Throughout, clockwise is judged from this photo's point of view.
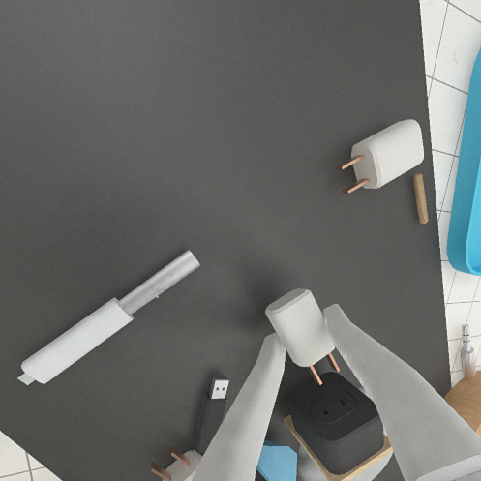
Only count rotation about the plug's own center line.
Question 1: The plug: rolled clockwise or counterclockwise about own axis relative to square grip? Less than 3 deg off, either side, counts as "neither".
counterclockwise
